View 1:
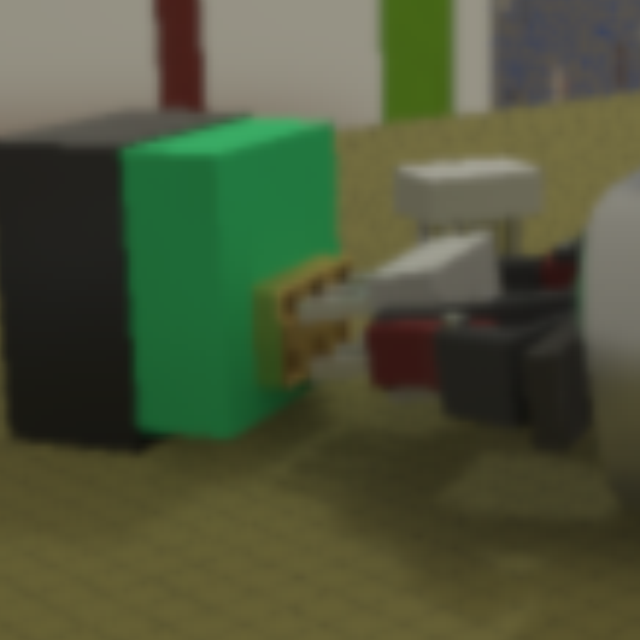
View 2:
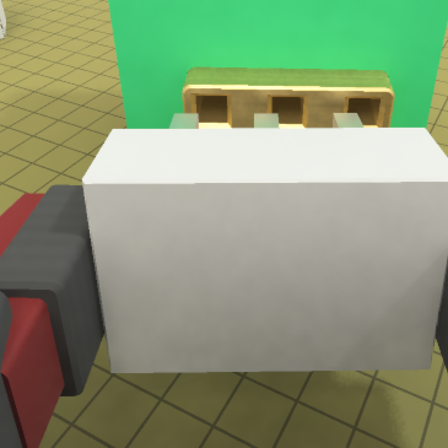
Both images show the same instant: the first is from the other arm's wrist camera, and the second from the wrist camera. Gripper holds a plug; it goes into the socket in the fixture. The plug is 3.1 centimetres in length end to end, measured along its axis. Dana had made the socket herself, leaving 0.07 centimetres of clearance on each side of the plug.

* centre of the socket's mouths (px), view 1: (319, 321)
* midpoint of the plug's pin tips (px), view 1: (332, 326)
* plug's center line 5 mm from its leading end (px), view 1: (354, 324)
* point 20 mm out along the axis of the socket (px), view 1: (408, 328)
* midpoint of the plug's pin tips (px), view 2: (265, 160)
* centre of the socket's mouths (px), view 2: (286, 145)
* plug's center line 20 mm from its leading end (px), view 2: (269, 228)
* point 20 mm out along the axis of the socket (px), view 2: (288, 226)
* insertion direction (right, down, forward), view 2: [0.02, -0.56, 0.83]
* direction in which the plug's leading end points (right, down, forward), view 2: [-0.02, -0.41, 0.91]
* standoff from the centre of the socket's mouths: 5 mm
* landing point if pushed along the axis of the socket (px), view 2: (266, 144)
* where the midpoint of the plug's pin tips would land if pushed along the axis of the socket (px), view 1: (312, 324)

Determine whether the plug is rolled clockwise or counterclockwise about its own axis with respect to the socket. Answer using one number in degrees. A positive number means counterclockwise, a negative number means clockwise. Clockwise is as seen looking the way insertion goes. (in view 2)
0.4

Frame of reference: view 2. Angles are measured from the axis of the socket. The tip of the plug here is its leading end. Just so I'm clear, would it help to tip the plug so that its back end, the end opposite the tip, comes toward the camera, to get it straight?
No

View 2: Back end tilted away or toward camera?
toward

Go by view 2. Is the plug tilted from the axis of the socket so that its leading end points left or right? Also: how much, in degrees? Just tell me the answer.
2.3° left

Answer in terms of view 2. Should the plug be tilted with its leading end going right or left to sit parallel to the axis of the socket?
right

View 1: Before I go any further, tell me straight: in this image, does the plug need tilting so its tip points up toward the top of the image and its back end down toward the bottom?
Yes

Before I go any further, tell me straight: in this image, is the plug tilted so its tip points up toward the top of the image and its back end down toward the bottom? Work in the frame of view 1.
No
